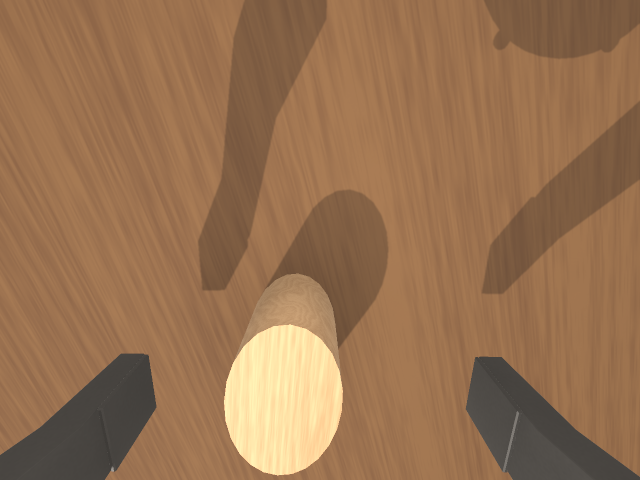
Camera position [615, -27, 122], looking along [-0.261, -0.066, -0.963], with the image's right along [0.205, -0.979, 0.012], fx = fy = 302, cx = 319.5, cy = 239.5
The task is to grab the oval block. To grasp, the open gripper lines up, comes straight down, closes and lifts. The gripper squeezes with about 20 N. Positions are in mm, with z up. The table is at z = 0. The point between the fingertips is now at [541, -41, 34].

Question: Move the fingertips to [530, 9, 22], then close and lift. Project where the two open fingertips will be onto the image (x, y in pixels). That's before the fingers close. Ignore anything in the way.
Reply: [37, 359] and [325, 361]

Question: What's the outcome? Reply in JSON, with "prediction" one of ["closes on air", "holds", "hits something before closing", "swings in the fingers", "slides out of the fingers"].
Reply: {"prediction": "hits something before closing"}

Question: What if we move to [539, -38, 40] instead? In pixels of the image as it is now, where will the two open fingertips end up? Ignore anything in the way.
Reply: [135, 396] and [467, 398]

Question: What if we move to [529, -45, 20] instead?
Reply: [181, 379] and [453, 381]

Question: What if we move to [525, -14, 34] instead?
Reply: [74, 402] and [384, 404]

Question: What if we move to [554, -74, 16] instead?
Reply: [264, 334] and [535, 336]
